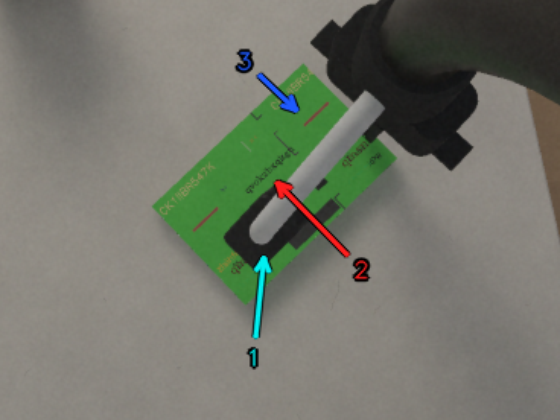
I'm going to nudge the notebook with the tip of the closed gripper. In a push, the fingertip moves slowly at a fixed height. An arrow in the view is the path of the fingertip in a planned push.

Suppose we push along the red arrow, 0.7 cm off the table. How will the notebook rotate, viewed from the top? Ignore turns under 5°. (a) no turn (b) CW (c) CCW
a
